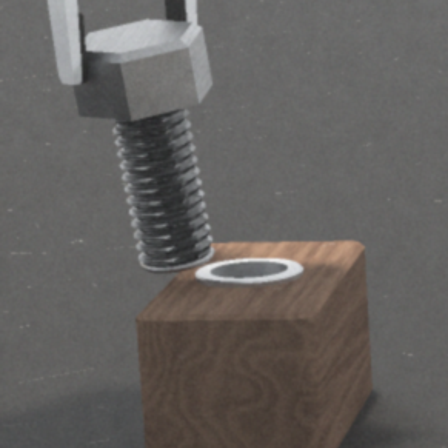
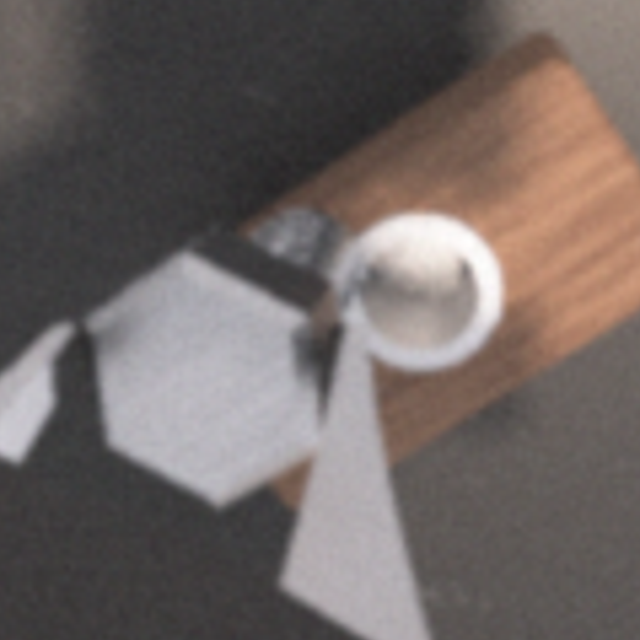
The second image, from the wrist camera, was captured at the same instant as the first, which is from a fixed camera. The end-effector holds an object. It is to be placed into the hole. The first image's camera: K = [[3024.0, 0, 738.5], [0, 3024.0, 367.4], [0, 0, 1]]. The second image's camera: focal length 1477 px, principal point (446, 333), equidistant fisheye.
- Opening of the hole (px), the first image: (249, 269)
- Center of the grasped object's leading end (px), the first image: (177, 261)
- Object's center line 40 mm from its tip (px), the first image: (142, 78)
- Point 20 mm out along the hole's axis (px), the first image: (243, 177)
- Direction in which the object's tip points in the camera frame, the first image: [0.11, 0.92, 0.37]
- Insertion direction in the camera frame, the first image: [0.02, 0.97, 0.25]
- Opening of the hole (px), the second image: (420, 294)
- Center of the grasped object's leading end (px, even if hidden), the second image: (309, 263)
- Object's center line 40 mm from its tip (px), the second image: (222, 360)
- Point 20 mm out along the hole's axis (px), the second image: (417, 340)
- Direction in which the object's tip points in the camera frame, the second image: [0.15, -0.31, 0.94]
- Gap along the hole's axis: 4.1 mm
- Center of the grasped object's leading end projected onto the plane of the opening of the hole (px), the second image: (311, 255)
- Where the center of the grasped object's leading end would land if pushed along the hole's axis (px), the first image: (179, 280)
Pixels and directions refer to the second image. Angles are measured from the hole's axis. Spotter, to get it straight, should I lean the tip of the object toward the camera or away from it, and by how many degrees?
Away from the camera, 2°
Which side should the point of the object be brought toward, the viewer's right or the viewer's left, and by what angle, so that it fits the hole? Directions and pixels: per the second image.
The viewer's left, 9°
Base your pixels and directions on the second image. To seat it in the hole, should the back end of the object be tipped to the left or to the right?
right
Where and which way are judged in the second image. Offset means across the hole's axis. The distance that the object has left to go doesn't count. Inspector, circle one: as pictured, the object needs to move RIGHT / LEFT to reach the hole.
Right
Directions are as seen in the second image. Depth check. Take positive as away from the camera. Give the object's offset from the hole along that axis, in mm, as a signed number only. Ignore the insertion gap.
-2.7
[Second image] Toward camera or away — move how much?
2.7 mm away from the camera.
